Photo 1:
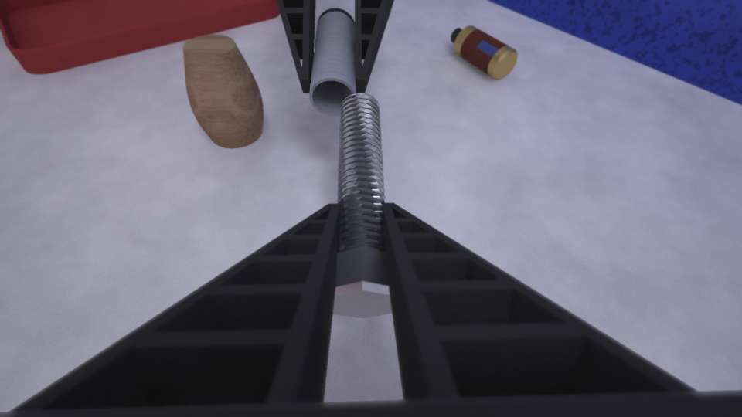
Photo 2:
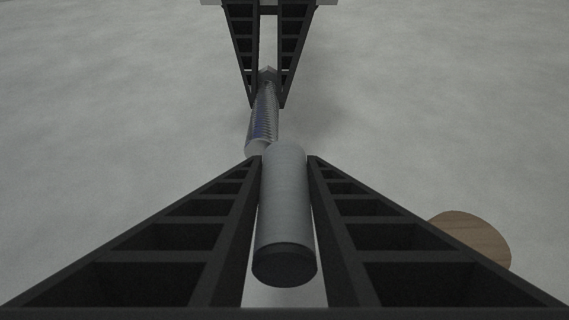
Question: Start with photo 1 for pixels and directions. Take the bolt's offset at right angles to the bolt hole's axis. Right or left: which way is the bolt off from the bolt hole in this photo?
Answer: It's off to the right.
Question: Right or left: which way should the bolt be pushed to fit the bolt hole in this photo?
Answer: It should be pushed to the left.
